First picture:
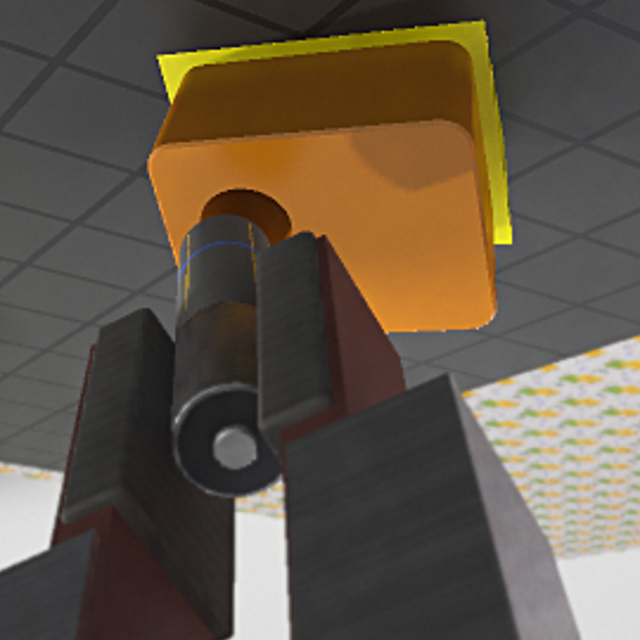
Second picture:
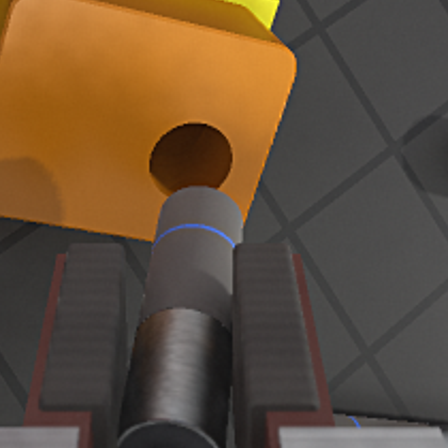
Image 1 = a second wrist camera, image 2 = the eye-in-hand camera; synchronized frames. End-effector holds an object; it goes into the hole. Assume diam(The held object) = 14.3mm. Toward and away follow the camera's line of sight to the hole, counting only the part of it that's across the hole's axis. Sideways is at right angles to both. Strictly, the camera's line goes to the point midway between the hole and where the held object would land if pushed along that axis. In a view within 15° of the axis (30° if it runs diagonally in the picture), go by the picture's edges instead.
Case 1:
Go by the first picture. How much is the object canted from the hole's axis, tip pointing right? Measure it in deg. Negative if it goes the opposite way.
-8

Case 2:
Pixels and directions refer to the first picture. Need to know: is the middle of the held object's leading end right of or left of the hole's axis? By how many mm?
left, 1.9 mm

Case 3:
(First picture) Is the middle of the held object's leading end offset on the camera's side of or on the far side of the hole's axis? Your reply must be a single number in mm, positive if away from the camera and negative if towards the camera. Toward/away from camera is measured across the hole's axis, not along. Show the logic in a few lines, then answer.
The first picture: tip at [225, 257], hole at [246, 226]
The second picture: tip at [201, 219], hole at [191, 162]
Let g be the gap along the axis, d the offset away from the first picture's camera, and s the offset to the right in the first picture
s ≈ -1.9 mm
In the first picture it looks 5.3 mm out along the axis: 0.64 g + 0.77 d + 0.01 s = 5.3
In the second picture it looks -3.1 mm across the axis (right is positive): 0.92 d - 0.39 s = -3.1
Solving: g = 13.3 mm, d = -4.2 mm
Answer: -4.2

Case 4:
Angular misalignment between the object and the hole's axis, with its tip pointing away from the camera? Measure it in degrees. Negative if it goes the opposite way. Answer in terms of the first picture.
19

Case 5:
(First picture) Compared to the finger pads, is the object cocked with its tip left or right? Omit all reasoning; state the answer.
left
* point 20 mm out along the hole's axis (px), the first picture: [224, 309]
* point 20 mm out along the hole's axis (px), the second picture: [218, 214]
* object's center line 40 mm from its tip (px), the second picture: [176, 400]
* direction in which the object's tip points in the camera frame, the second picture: [0.10, -0.46, 0.88]
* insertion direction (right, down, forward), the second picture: [-0.21, -0.32, 0.92]
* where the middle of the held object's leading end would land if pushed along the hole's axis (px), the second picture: [183, 184]
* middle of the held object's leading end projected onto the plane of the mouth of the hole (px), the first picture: [240, 204]
